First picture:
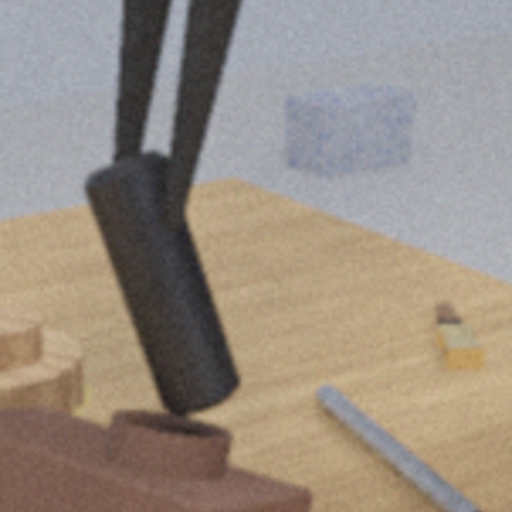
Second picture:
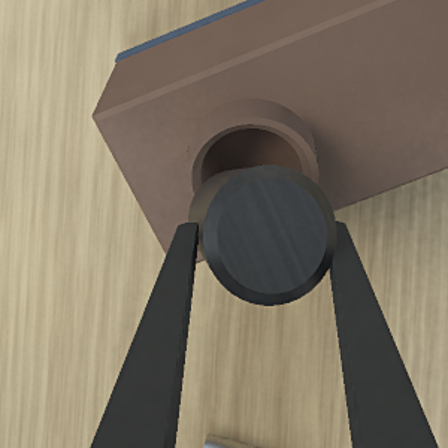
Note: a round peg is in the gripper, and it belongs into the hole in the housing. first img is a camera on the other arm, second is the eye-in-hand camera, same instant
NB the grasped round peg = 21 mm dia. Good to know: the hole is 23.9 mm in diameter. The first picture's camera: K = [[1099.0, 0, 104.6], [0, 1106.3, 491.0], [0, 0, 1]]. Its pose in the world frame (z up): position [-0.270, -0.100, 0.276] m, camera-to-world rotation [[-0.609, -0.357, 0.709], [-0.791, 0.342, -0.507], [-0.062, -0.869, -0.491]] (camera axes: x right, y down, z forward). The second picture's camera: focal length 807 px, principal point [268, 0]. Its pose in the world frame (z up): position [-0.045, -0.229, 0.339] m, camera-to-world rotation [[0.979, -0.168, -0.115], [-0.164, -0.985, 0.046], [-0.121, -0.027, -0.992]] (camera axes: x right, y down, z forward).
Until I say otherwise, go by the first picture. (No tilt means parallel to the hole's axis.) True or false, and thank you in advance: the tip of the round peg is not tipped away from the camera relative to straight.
False
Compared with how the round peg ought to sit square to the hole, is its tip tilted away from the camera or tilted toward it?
Away from the camera
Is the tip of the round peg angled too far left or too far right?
Too far right
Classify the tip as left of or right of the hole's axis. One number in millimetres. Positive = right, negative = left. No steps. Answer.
6.8
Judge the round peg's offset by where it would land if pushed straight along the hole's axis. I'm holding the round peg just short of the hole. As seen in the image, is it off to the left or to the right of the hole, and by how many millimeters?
To the right, 6.8 mm
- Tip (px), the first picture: [203, 400]
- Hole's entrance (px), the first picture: [172, 424]
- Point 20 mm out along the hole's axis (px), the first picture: [186, 345]
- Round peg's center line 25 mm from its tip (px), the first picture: [171, 307]
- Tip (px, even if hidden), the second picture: [234, 217]
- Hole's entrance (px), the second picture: [251, 179]
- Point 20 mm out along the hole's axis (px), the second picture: [250, 227]
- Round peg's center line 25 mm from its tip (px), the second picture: [246, 223]
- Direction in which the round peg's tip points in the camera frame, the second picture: [-0.13, 0.22, 0.97]
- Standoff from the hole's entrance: 7.2 mm
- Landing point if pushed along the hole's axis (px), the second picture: [235, 200]
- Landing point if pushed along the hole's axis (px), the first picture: [198, 428]
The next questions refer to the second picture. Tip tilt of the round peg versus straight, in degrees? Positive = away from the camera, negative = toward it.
+30°
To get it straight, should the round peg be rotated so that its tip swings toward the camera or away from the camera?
Toward the camera
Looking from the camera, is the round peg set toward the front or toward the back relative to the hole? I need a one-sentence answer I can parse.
It is set toward the back.
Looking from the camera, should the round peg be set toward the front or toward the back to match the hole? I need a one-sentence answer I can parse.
It should be set toward the front.
